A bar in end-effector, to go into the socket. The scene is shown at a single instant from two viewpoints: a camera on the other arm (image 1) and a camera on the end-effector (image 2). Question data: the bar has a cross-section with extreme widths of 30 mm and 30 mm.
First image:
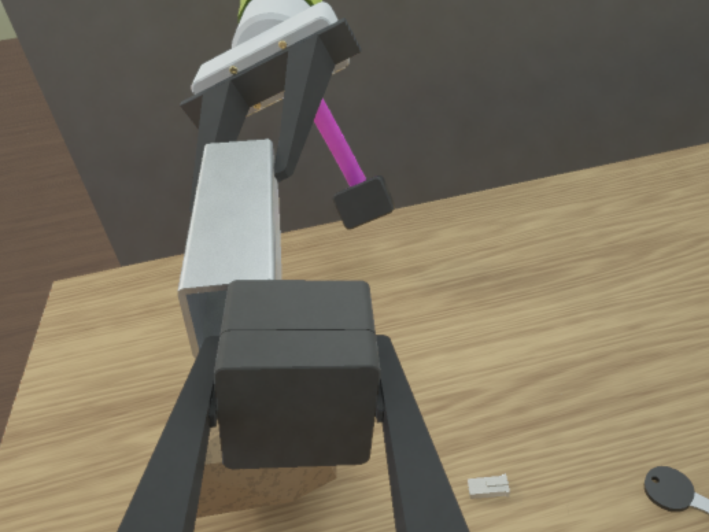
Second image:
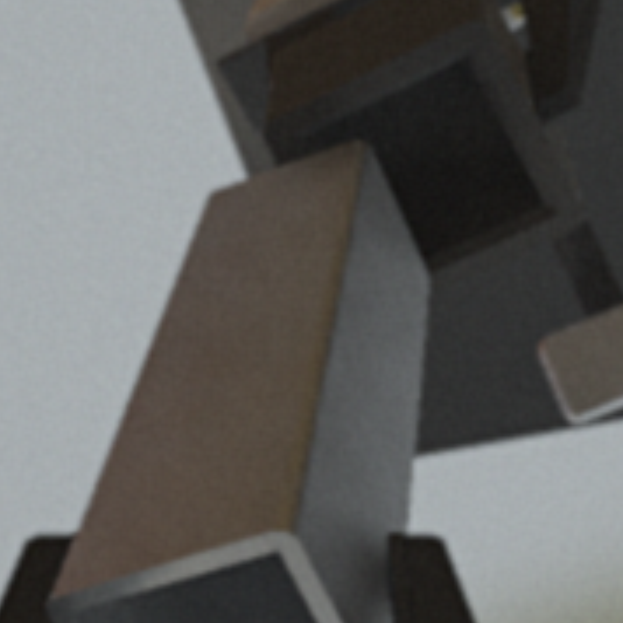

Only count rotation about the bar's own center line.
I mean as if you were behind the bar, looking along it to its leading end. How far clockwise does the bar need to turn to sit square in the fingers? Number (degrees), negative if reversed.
25.8
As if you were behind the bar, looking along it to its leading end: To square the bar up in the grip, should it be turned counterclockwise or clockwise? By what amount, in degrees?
25.8 degrees clockwise
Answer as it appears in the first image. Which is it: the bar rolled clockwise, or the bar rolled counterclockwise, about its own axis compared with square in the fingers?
Clockwise
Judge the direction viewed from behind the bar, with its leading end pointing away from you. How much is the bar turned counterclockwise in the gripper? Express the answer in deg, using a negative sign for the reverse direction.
25.8
